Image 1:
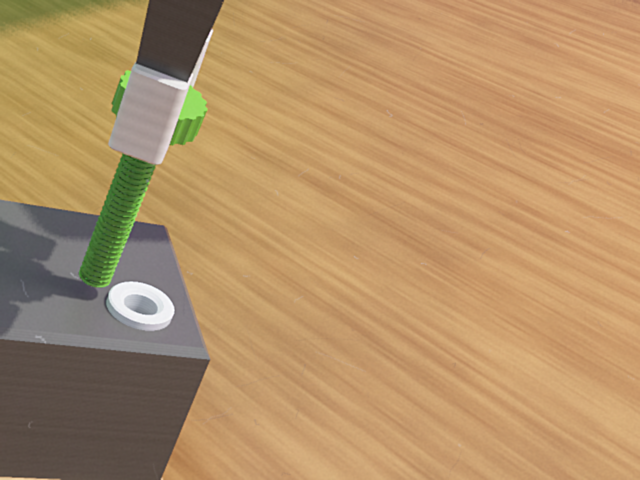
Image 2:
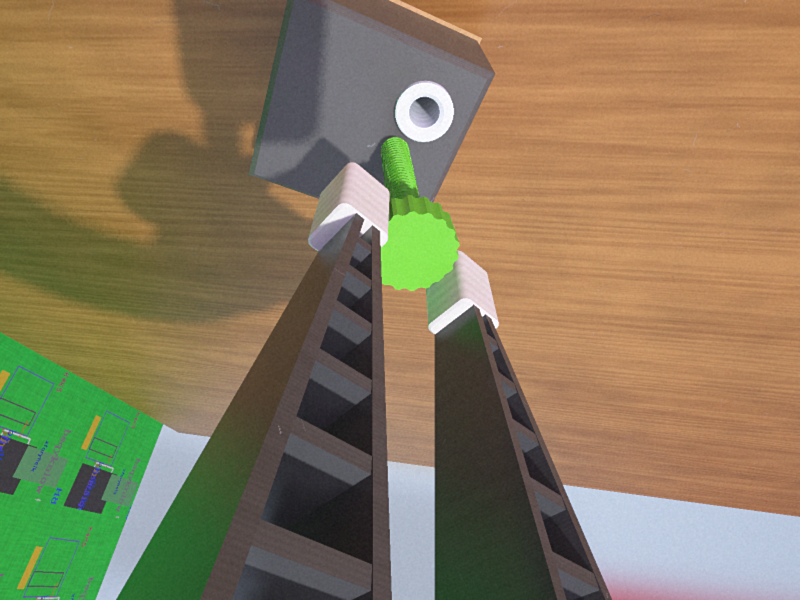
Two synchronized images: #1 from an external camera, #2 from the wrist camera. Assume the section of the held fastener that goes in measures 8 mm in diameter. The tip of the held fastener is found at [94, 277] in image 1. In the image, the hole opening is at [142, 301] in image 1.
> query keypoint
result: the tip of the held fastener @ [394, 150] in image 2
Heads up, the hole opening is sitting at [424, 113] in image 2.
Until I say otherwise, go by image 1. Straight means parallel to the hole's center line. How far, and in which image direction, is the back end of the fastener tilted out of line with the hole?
2° to the right
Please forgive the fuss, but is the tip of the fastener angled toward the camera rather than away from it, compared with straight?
No
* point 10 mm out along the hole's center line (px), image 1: [154, 267]
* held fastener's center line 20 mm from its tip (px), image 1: [119, 211]
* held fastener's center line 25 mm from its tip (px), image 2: [401, 191]
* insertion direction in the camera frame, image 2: [0.00, -0.62, 0.78]
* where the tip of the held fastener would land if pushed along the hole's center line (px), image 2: [394, 147]
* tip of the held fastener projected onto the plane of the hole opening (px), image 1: [91, 284]
